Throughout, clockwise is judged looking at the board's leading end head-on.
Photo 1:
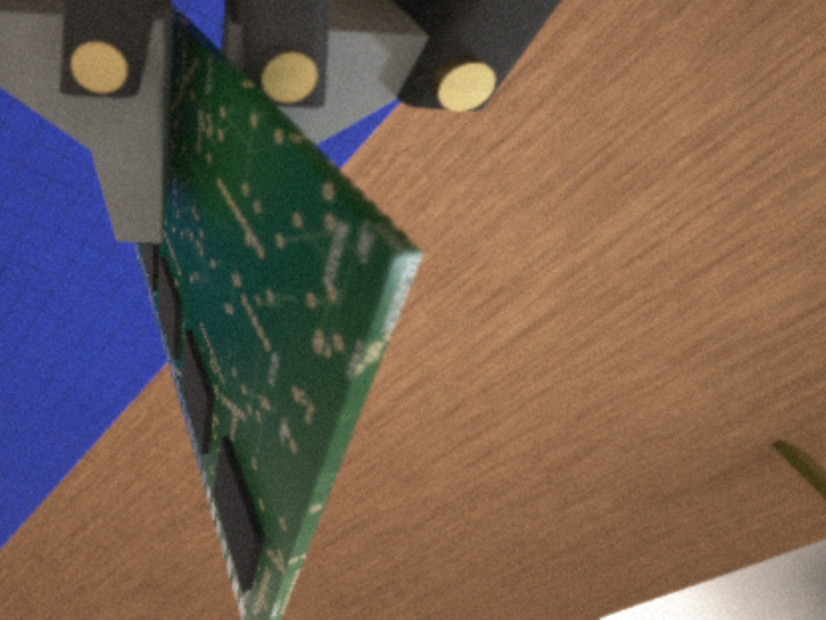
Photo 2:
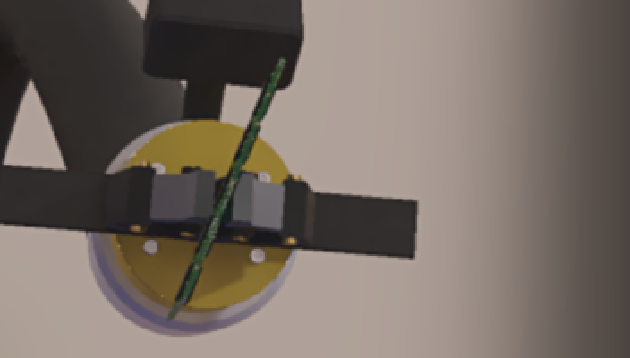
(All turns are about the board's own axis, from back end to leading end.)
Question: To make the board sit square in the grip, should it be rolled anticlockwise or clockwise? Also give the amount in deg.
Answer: 18° anticlockwise
